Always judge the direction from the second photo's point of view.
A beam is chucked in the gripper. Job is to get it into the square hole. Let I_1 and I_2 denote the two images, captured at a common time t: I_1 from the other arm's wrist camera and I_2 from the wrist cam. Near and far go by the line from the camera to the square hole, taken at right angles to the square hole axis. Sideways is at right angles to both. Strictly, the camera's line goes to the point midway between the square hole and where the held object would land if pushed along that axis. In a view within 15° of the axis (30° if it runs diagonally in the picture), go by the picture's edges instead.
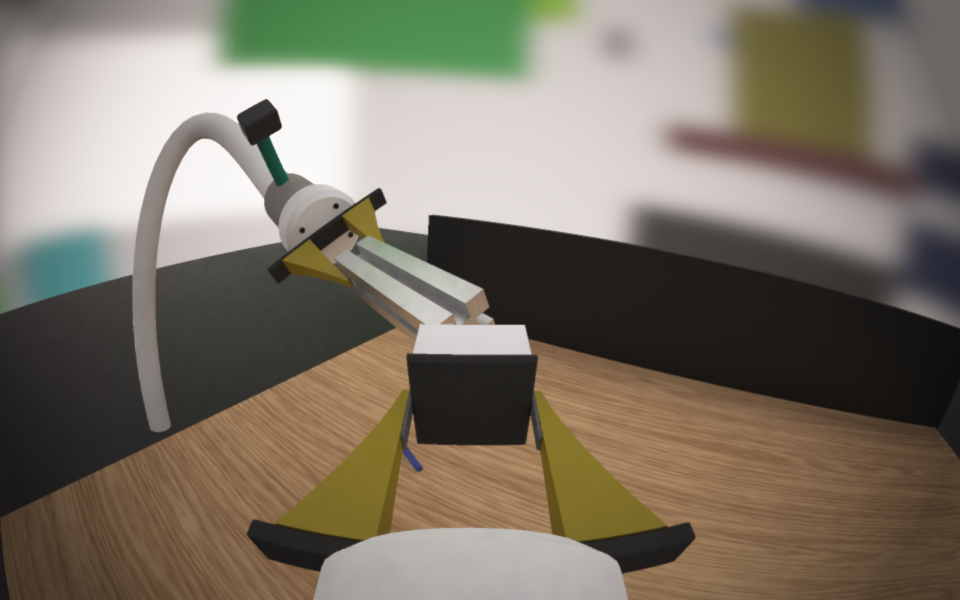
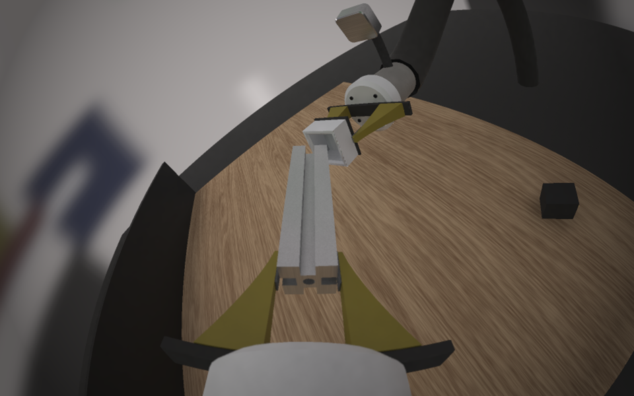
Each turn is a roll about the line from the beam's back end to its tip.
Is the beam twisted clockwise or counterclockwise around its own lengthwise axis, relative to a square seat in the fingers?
Counterclockwise
